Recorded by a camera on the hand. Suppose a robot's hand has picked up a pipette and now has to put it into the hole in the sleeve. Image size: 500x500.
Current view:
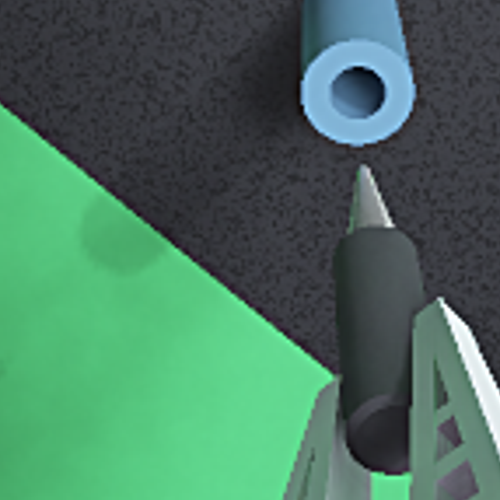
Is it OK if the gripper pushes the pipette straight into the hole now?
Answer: Not yet. Shift the pipette 1.3 mm toward the camera. Then push it straight in.
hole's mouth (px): [358, 93]
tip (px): [363, 170]
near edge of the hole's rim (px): [355, 66]
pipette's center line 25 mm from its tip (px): [372, 247]
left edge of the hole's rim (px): [329, 96]
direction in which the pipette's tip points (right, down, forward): [-0.08, -0.59, 0.80]
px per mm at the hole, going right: 5.5
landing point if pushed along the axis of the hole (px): [356, 99]
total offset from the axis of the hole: 1.3 mm
